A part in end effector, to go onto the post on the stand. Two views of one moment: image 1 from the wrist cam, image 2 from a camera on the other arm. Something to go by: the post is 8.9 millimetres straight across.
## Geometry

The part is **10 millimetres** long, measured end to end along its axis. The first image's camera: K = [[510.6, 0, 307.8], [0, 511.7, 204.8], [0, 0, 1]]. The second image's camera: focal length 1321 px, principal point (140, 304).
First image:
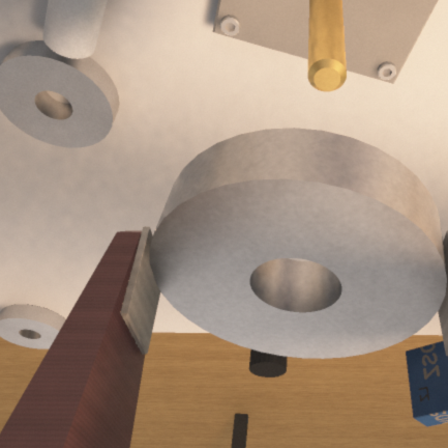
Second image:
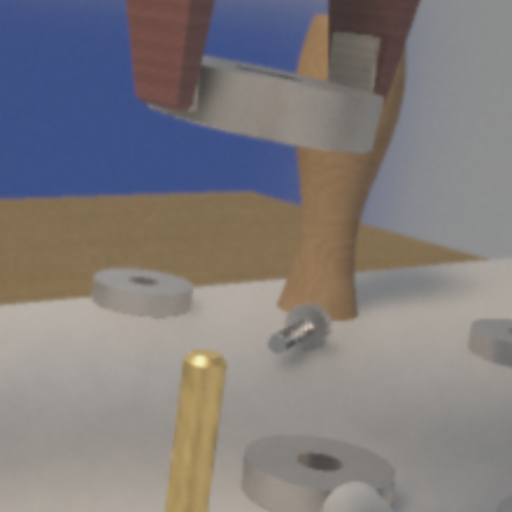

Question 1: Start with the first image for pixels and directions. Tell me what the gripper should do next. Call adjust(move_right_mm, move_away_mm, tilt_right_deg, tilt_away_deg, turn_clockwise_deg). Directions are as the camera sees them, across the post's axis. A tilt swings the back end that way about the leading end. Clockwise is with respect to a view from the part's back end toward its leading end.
adjust(4.6, 1.8, 4, 3, 0)
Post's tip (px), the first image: (327, 79)
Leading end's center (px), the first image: (302, 235)
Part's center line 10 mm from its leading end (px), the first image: (295, 285)
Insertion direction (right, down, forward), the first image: [0.01, -0.75, 0.66]
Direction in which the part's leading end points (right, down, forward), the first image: [0.09, -0.72, 0.69]
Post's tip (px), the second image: (205, 353)
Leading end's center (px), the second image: (257, 126)
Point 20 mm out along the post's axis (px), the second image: (218, 256)
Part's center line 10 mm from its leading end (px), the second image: (269, 75)
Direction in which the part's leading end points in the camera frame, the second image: [-0.20, 0.95, 0.24]
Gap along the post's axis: 45.9 mm
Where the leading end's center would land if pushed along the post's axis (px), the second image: (228, 353)
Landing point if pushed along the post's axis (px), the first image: (306, 72)
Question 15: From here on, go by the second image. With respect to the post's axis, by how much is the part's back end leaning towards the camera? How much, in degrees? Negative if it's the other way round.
-1.0
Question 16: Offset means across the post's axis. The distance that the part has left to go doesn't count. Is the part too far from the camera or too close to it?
Too far from the camera, by 2.0 mm.
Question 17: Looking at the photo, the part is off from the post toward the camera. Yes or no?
No
